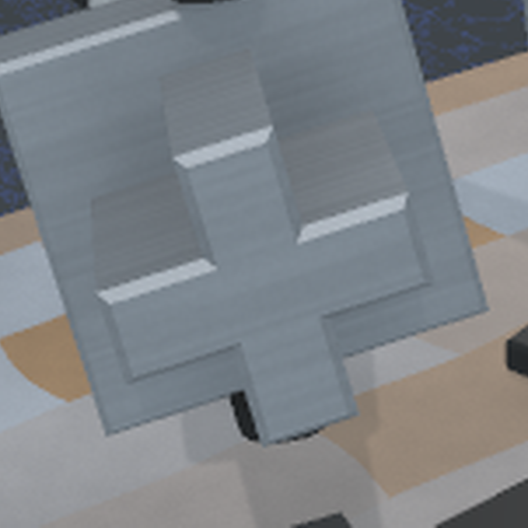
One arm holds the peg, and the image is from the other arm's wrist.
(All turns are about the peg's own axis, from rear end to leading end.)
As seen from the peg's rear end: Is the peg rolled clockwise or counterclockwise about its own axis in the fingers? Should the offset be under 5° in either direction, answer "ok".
clockwise
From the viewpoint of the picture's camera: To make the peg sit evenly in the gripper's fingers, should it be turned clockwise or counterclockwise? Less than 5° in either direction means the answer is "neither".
clockwise
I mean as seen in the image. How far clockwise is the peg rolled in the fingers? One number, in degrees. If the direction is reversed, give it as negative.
-8
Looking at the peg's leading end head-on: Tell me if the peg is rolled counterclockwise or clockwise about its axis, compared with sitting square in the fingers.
counterclockwise
